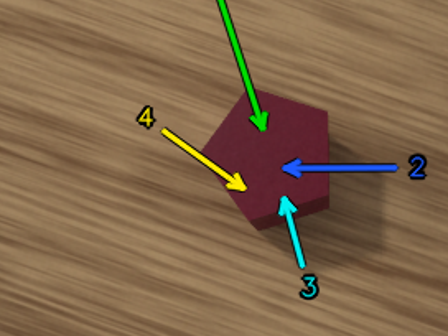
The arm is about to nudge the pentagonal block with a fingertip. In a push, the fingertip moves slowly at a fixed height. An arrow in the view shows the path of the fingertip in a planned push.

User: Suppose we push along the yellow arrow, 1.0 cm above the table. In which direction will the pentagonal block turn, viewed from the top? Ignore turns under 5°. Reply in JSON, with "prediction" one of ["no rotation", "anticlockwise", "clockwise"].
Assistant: {"prediction": "anticlockwise"}

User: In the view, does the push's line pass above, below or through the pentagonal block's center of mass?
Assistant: Below it

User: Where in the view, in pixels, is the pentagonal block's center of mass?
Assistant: (274, 162)

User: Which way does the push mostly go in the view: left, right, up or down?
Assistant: right
